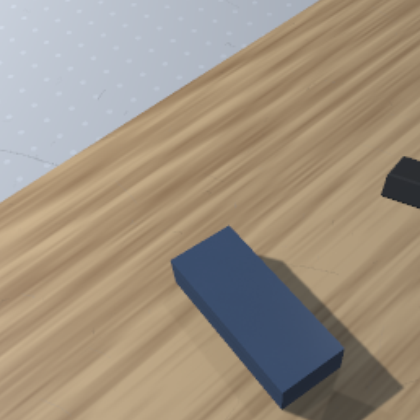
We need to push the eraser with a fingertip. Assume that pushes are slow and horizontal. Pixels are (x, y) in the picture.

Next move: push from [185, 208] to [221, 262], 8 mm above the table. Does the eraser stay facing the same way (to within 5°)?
Yes.
